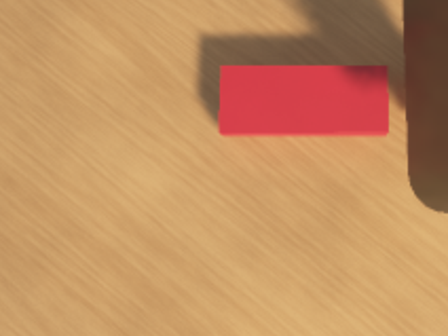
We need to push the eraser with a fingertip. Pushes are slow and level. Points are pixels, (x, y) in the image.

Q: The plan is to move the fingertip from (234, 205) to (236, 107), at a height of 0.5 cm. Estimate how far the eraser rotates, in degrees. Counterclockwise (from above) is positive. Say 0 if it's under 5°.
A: -25
